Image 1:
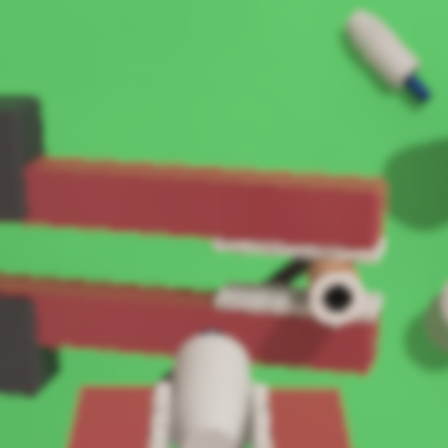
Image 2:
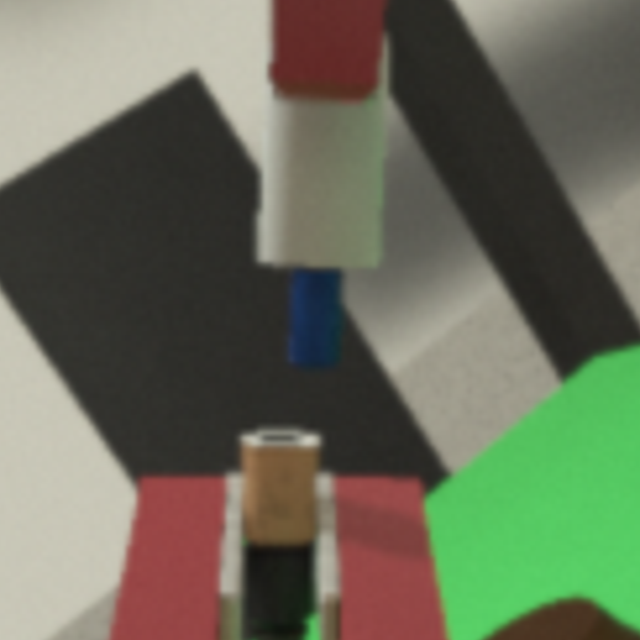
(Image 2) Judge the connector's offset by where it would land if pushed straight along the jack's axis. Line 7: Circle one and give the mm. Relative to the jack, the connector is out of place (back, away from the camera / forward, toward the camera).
Forward, toward the camera, 22.5 mm
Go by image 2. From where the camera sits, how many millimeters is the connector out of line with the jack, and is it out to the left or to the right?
3.8 mm, to the right
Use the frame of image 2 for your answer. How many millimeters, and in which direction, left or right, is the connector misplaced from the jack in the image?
3.8 mm, right
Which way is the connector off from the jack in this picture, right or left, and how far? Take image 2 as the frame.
Right, 3.8 mm
